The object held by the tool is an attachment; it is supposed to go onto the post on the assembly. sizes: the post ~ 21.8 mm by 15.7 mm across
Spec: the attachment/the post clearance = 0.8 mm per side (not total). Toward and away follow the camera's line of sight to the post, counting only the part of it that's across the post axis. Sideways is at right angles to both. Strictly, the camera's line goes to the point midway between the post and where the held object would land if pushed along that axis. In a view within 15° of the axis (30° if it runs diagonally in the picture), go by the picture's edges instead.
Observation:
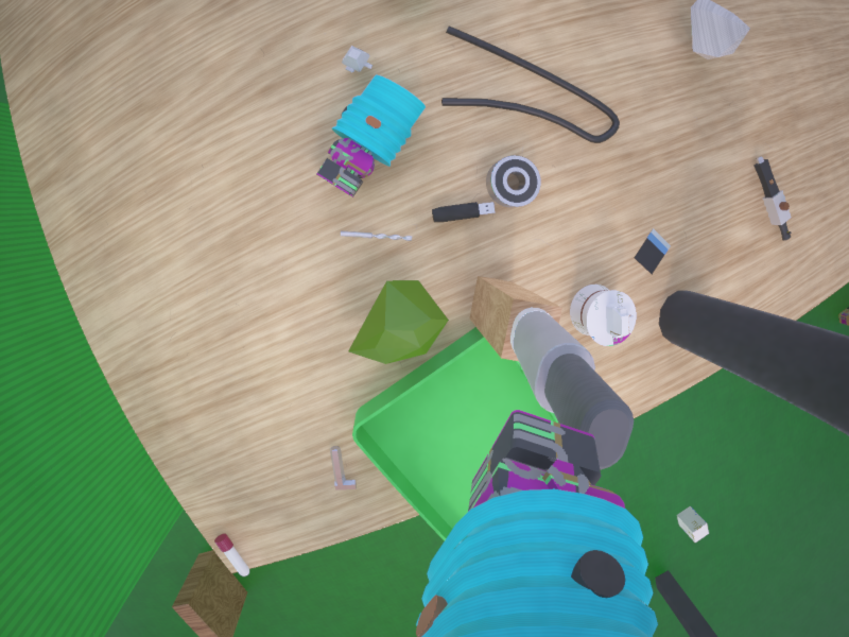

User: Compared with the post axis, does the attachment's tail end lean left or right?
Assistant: Left
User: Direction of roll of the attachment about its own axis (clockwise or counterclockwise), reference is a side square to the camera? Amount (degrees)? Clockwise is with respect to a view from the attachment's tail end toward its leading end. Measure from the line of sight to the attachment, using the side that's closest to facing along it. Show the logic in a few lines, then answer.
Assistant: Across its leading end, its midline runs from (490, 448) to (569, 473)
Square to the camera, that would run from (487, 462) to (575, 459)
So it's rolled about 26° clockwise
Answer: Clockwise, 26 deg
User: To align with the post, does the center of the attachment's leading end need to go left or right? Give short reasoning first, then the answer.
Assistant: Leading end at (531, 461), post at (606, 438)
Gap along the axis ≈ 5.0 mm
Pushed straight on, it lands at (528, 452)
Its miss has a component of 76.3 px left
Scale that way ≈ 3.67 px/mm
Offset = 76.3 / 3.67 = 20.8 mm
Answer: Right
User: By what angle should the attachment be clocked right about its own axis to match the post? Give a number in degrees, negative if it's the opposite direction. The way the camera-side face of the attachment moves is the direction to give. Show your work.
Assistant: Across its leading end, its midline runs from (490, 448) to (569, 473)
Matched to the post, that would run from (488, 453) to (572, 468)
So it's rolled about 10° right
Answer: -10
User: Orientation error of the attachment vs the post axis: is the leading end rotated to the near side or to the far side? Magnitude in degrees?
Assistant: Near side, 11 deg
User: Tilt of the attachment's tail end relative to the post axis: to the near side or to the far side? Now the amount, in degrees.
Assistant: Far side, 11 deg
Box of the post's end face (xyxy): [583, 409, 628, 466]
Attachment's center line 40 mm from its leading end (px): (529, 594)
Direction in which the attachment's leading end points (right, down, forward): [0.18, -0.44, 0.88]
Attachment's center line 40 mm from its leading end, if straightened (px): (559, 557)
